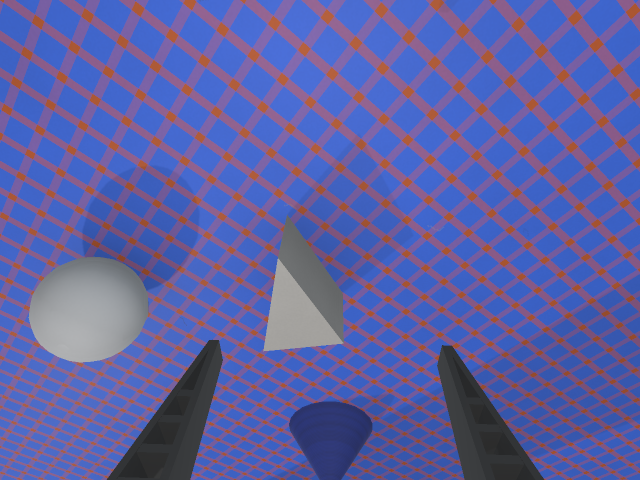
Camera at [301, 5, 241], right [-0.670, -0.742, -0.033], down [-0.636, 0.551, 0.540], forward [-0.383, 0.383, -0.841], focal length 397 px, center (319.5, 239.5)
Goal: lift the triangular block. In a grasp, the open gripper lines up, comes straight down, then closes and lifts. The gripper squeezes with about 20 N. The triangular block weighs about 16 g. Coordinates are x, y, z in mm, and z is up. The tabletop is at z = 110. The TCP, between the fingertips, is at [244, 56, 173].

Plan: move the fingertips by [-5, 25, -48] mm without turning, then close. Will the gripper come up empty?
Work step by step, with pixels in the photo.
Open fingertips: [219, 287] and [361, 290]
Their height above the table: 15 mm
Way in: clear.
The fingers overlap it by 14 mm from their tips.
Width at the pads: 20 mm
Once gripped, the pads press on it about 20° from head-on.
Weight: about 16 g
Center of mass: [298, 294], 3 mm horizontally from the middle of where it's gripped
The pads can hold that.
Answer: No.
